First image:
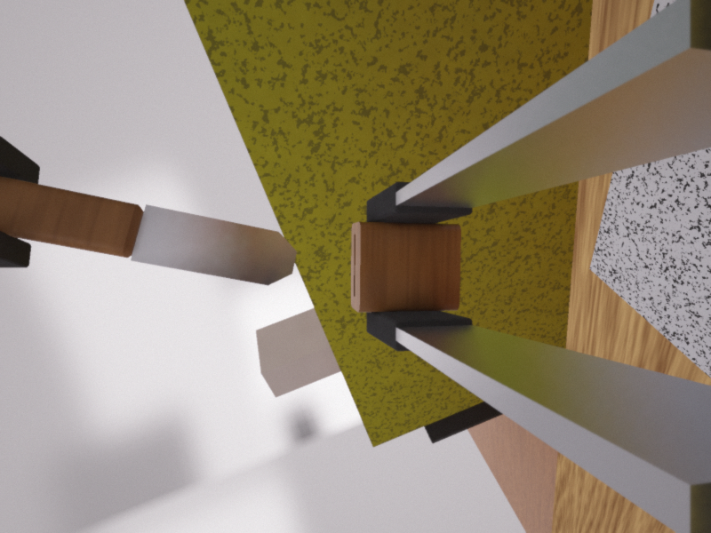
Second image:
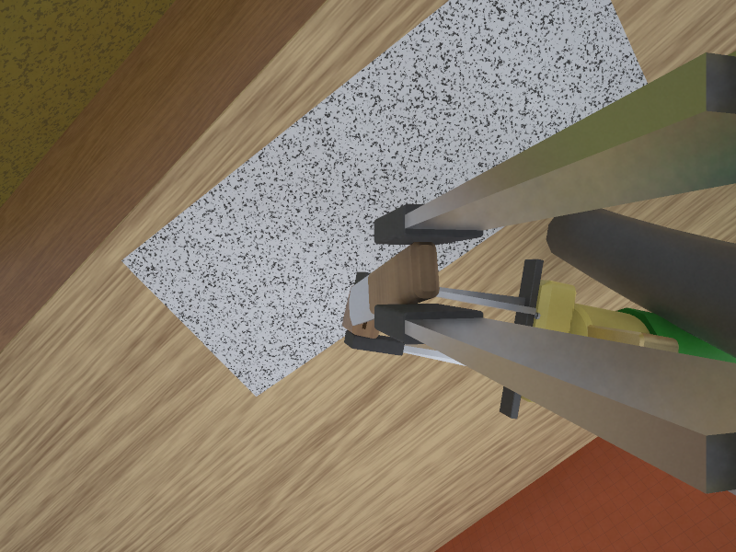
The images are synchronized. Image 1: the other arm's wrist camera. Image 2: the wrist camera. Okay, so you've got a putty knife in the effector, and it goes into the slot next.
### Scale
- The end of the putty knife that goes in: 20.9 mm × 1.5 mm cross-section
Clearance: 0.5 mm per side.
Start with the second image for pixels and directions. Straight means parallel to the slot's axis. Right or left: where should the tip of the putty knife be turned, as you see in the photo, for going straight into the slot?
right
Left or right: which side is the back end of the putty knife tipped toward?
Right
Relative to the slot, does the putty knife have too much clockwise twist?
No.
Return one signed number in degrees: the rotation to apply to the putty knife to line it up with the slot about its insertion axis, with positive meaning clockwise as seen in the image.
13
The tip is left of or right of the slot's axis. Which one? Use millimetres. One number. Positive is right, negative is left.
-14.9
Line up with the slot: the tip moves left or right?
right
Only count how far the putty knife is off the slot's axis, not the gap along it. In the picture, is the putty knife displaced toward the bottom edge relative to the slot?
No
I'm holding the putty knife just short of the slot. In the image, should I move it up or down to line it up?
down
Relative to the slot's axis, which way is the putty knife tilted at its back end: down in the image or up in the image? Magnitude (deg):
up, 11 deg
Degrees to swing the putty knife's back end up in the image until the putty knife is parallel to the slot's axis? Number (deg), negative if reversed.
-11
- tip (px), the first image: (294, 262)
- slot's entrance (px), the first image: (354, 265)
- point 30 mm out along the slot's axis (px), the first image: (267, 265)
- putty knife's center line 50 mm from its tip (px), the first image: (155, 235)
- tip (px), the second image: (349, 308)
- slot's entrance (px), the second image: (367, 311)
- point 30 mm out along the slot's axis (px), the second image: (380, 316)
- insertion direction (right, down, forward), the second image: [-0.23, 0.00, 0.97]
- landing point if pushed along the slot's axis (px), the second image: (343, 305)
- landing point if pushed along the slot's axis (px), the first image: (347, 262)
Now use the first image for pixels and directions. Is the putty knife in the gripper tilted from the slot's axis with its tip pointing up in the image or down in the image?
down
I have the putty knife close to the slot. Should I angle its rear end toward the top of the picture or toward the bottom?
Bottom
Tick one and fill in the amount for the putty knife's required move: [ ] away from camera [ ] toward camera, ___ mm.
Toward camera, 15.4 mm
